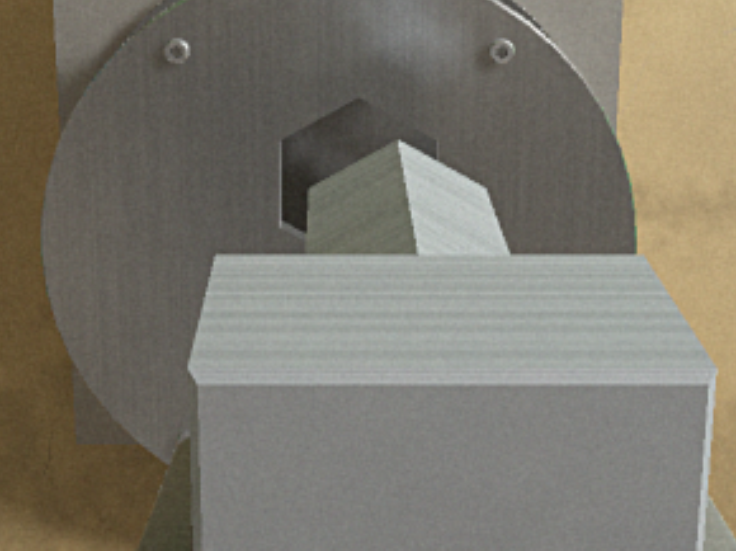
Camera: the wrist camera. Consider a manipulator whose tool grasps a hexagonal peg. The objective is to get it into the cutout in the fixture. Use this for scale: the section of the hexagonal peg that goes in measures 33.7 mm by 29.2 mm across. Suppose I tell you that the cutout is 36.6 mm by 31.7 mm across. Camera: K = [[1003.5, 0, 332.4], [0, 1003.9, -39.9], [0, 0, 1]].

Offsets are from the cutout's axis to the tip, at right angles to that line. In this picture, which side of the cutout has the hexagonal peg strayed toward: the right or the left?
It has strayed toward the right.
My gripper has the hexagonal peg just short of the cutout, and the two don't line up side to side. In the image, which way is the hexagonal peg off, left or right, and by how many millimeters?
Right, 6.0 mm
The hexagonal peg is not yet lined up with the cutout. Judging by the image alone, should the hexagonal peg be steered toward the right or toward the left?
Toward the left
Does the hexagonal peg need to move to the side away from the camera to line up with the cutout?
Yes
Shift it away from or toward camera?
Away
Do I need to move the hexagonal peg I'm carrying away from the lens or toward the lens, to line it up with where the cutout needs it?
I need to move it away from the lens.
